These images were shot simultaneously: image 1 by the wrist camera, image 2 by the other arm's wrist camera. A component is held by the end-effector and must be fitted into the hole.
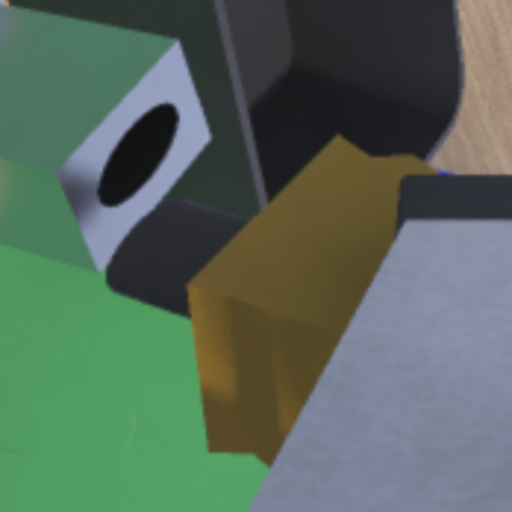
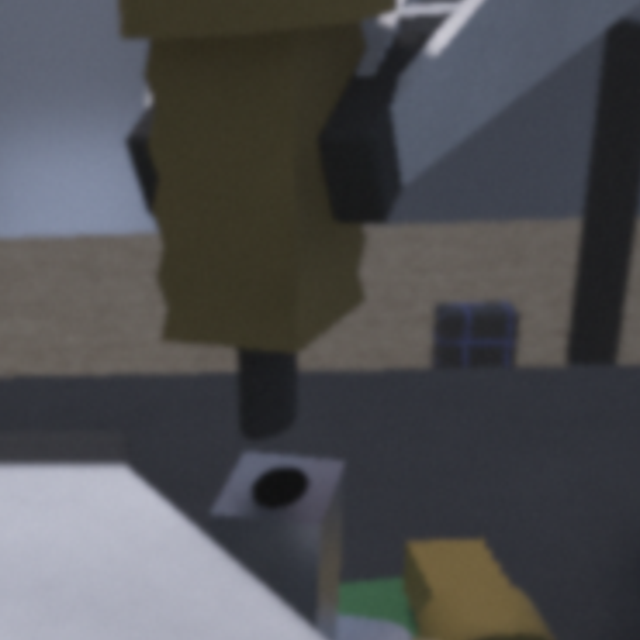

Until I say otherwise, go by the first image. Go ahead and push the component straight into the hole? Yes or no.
No. Tilt the component's back end 2° toward the top of the picture, pivoting on its tip. Turn it 11° anticlockwise, as seen from its back end. Move the component 6.9 mm toward the top of the picture and 1.8 mm further from the camera. Then guide it straight in.
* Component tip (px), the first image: (146, 243)
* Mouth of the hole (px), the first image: (139, 154)
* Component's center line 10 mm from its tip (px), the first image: (248, 277)
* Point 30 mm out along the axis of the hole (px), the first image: (452, 231)
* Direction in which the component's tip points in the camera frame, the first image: [-0.91, -0.19, 0.38]
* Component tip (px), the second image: (269, 424)
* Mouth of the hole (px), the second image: (280, 486)
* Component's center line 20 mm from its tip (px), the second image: (264, 255)
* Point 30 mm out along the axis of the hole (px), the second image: (286, 222)
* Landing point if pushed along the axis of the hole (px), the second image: (268, 460)
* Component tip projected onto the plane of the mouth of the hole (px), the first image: (102, 230)
